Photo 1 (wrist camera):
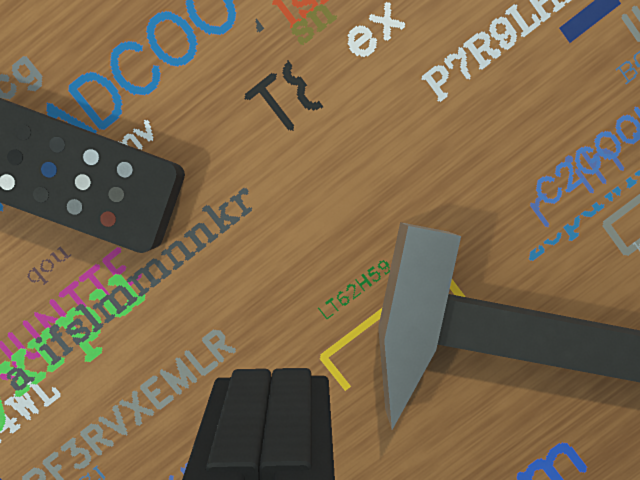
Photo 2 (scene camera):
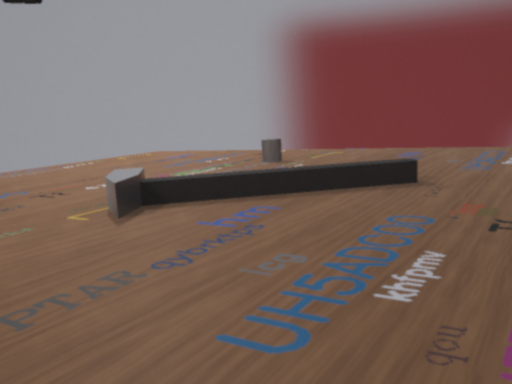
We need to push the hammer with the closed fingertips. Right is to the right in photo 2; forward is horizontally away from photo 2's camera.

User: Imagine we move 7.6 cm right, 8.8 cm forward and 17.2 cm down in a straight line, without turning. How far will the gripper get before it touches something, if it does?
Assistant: About 18.2 cm
